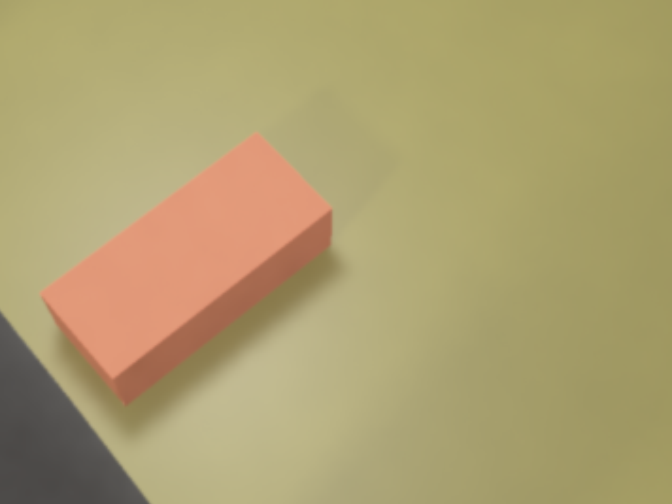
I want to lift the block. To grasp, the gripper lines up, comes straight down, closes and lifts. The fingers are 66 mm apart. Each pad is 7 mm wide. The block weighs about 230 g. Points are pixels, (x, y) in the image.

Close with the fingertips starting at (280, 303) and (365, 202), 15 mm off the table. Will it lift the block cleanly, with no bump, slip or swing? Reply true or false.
false
